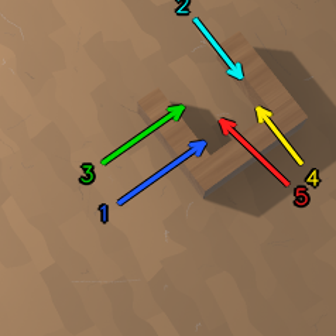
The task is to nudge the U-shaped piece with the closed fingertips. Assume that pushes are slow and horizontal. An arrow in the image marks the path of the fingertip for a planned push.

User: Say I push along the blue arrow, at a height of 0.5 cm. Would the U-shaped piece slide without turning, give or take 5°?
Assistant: Yes
